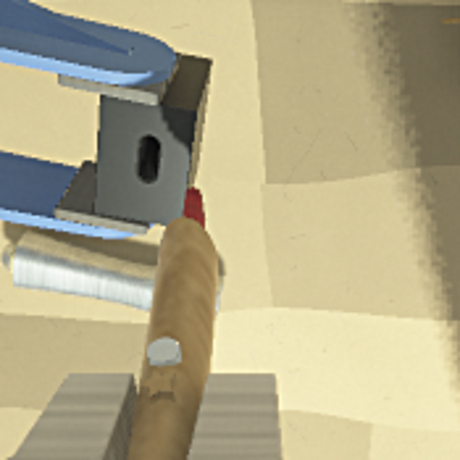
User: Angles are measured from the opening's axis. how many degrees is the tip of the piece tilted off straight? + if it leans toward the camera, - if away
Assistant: +7°
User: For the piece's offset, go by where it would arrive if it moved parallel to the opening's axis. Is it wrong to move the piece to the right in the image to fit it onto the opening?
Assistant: Yes
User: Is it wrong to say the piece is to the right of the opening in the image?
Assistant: No
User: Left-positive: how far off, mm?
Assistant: -10.7 mm
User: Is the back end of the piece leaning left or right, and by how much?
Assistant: Right, 5°
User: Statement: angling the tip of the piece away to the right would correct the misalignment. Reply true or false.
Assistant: true
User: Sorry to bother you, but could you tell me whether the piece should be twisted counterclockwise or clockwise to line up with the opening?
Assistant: Clockwise
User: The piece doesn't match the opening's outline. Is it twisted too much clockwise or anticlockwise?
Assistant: anticlockwise
